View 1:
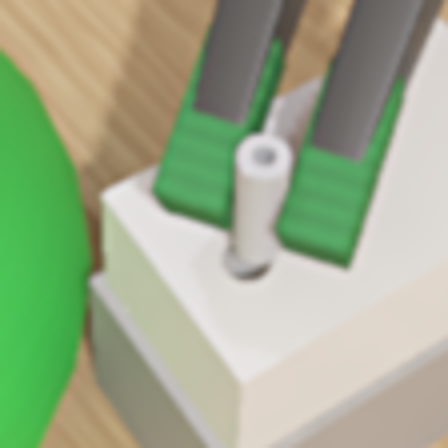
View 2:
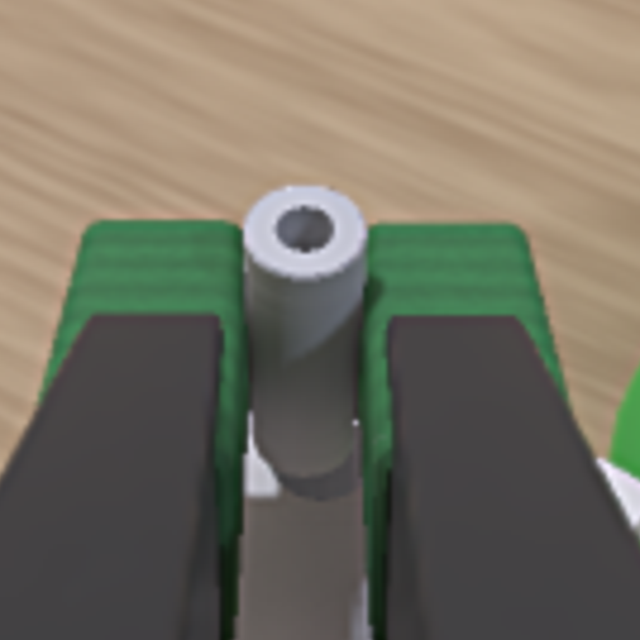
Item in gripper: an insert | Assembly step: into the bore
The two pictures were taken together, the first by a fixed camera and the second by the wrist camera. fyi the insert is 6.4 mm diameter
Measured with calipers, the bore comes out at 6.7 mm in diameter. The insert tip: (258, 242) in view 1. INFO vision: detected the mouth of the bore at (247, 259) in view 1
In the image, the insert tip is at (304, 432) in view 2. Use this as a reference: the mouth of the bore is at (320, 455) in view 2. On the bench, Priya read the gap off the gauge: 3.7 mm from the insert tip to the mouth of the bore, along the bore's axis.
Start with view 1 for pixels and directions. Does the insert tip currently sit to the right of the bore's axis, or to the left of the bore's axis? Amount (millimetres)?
1.2 mm right
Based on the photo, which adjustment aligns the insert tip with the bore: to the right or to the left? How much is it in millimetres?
1.2 mm left
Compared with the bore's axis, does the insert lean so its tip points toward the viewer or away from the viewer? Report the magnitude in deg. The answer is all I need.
1 degree toward
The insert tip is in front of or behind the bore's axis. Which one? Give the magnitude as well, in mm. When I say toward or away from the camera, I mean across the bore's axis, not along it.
0.4 mm behind
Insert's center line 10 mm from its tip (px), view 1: (261, 198)
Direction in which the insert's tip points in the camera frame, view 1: [-0.03, 0.67, 0.74]
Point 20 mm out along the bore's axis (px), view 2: (324, 247)
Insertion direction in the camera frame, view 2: [0.00, 0.61, 0.79]
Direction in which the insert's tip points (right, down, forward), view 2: [-0.01, 0.60, 0.80]
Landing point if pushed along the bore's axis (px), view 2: (303, 465)
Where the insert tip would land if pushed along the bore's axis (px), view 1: (257, 257)
